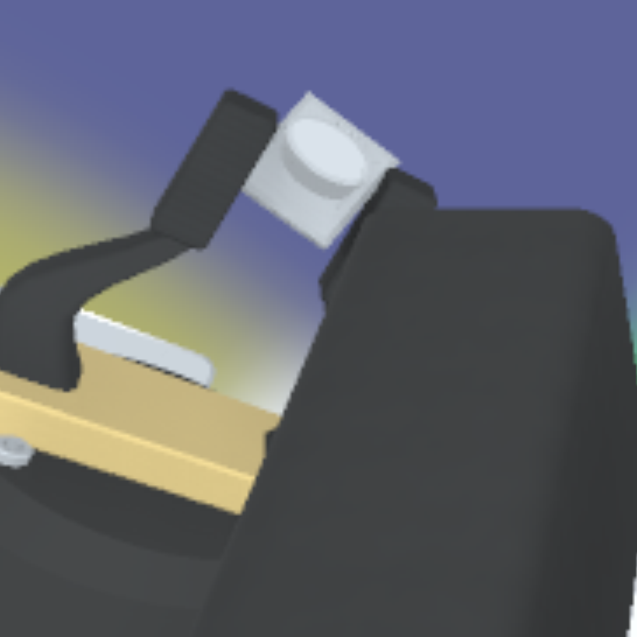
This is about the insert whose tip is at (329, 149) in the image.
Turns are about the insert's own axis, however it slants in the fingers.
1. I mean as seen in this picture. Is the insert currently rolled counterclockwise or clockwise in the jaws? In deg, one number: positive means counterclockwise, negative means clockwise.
-13
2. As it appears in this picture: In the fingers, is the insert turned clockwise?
yes
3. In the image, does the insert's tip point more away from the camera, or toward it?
toward
